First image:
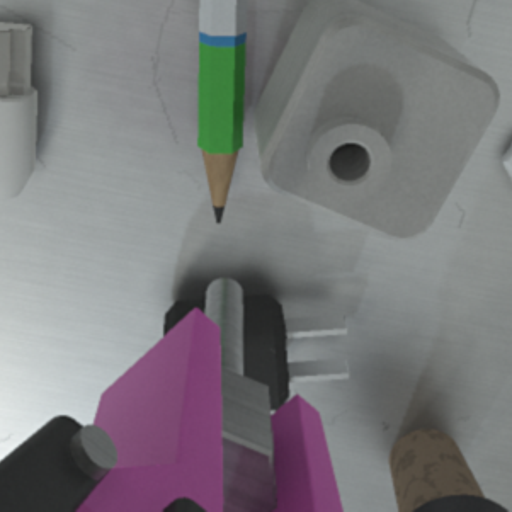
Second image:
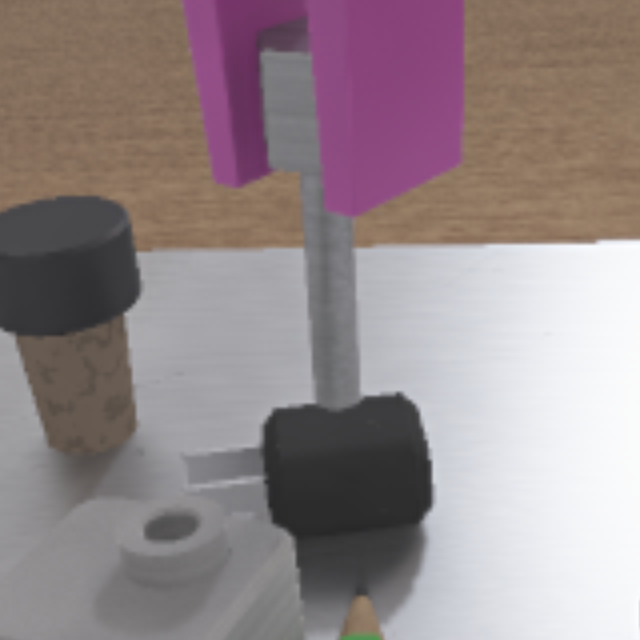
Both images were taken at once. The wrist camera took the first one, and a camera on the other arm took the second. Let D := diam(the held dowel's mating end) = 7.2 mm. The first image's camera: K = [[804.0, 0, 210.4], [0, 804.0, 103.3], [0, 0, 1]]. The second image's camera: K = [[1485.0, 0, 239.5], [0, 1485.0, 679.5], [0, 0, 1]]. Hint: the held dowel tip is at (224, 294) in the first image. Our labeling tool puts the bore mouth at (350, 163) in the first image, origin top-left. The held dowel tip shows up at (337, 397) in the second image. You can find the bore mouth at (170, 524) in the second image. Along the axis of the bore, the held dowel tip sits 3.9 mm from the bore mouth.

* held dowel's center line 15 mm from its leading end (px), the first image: (223, 334)
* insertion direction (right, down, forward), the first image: [0.00, -0.29, 0.96]
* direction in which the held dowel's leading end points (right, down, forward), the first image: [0.04, -0.25, 0.97]
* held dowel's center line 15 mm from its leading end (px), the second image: (332, 306)
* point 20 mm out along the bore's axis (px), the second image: (147, 397)
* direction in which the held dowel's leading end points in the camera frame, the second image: [0.09, 0.76, 0.64]
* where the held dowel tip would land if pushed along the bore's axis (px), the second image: (339, 420)
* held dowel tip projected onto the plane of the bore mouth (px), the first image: (224, 284)
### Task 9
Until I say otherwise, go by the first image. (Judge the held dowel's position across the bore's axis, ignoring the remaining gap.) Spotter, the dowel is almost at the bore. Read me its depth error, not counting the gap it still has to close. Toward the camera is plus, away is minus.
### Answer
-20.6 mm
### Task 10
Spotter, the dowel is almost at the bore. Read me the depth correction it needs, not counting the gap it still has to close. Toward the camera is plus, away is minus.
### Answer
+20.6 mm
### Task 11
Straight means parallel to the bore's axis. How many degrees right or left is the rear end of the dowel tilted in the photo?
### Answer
1.6° left.
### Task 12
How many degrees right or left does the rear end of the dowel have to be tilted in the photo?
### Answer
1.6° right.
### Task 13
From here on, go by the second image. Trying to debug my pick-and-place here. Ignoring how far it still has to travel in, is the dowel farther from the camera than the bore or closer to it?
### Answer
Farther
